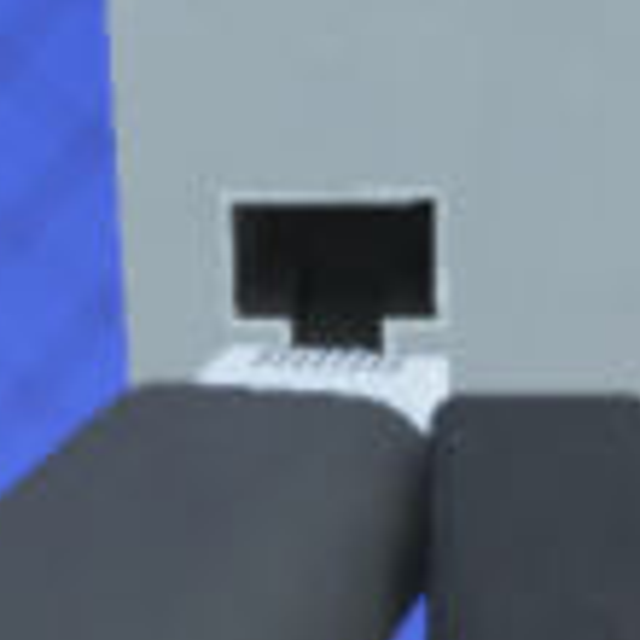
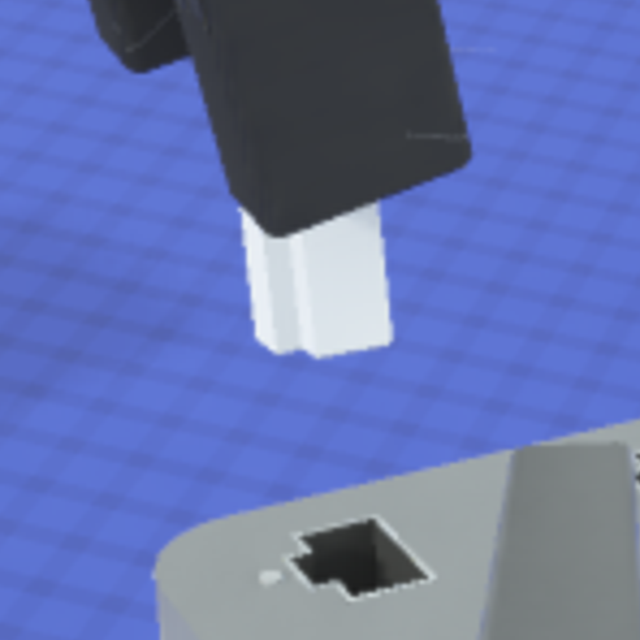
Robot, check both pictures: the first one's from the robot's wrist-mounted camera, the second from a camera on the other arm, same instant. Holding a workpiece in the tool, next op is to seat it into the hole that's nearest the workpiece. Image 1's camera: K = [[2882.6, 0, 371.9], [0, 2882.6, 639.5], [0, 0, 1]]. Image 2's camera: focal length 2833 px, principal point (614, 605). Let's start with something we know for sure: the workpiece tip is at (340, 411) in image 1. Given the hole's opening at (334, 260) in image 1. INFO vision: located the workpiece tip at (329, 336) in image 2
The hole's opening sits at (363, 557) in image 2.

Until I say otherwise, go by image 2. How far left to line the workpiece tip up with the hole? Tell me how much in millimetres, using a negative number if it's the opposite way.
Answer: -1.7
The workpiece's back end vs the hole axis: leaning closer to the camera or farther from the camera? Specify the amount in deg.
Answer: 9° farther
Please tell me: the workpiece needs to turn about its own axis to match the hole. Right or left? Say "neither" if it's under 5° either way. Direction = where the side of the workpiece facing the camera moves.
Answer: neither
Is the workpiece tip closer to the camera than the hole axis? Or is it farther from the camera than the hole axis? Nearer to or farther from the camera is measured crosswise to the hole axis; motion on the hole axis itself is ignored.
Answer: closer
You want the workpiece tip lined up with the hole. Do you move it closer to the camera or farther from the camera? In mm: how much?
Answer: 3.0 mm farther
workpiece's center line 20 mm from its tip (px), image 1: (236, 529)
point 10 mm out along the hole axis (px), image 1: (319, 302)
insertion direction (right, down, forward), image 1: [0.07, -0.36, 0.93]
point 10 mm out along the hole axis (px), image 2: (357, 455)
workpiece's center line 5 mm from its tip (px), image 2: (323, 277)
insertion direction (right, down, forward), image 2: [0.00, 0.87, 0.50]
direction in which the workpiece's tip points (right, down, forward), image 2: [0.07, 0.93, 0.37]
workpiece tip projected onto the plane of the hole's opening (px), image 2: (344, 574)
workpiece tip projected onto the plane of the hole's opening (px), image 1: (371, 303)
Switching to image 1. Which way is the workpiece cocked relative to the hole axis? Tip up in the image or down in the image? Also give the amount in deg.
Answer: 0°
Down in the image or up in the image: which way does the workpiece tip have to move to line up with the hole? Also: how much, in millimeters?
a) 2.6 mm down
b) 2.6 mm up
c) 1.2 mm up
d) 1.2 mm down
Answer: b
